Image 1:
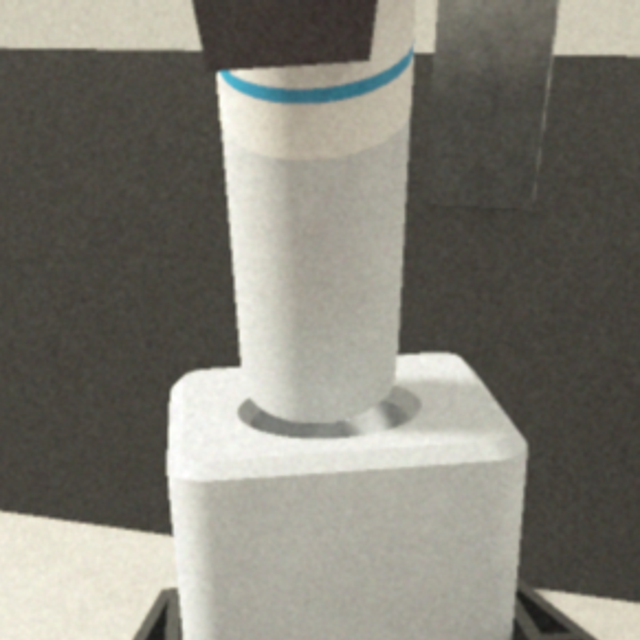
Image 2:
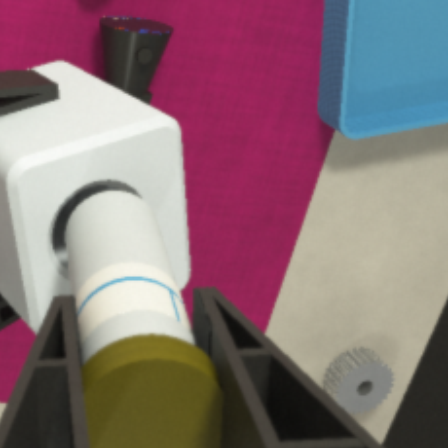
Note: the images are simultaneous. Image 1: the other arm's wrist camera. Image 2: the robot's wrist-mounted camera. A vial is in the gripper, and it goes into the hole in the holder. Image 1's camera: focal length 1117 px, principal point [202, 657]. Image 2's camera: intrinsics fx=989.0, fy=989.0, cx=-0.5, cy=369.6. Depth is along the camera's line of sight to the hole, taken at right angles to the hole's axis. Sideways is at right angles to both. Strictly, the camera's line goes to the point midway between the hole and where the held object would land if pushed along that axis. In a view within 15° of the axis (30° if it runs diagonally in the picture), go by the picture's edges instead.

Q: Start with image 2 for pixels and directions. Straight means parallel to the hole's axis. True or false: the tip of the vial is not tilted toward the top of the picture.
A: False
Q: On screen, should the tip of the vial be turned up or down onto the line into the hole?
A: down
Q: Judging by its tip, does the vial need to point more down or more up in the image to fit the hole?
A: down
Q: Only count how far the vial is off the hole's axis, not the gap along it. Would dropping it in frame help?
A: Yes
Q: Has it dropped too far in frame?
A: No
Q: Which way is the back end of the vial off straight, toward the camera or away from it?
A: Toward the camera, by 15°.
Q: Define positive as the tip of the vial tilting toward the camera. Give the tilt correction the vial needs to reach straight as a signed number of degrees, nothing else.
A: 15
